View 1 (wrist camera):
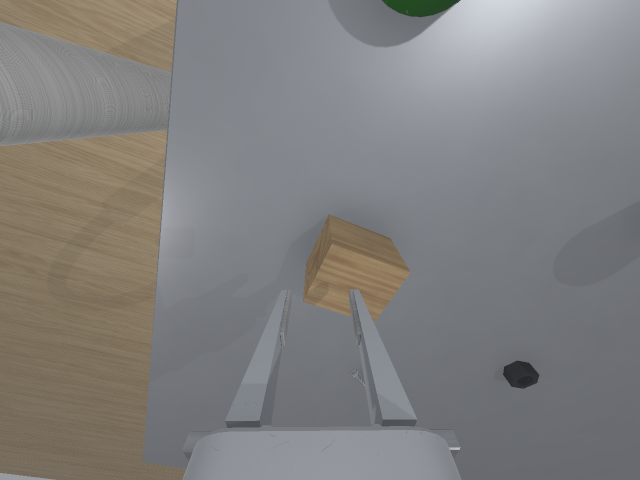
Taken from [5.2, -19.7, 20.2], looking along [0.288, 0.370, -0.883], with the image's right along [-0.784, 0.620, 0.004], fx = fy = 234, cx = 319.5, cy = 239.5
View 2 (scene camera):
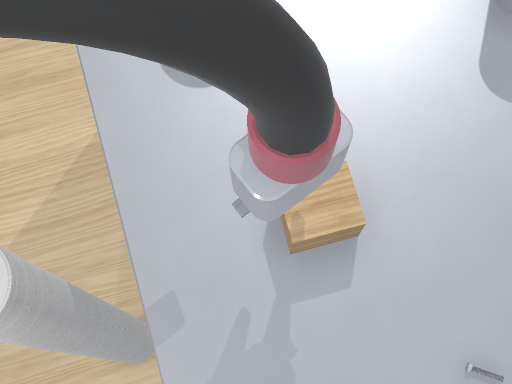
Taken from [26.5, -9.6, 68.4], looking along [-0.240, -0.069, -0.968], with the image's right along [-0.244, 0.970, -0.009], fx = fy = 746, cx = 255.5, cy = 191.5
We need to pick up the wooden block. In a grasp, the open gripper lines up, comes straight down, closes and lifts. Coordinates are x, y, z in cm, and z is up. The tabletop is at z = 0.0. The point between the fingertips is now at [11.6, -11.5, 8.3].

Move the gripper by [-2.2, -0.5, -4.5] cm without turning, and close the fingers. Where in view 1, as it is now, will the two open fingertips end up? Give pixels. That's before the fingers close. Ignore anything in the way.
[314, 239] and [361, 238]

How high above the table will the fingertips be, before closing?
3.7 cm

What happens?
A finger hits the wooden block on the way in.
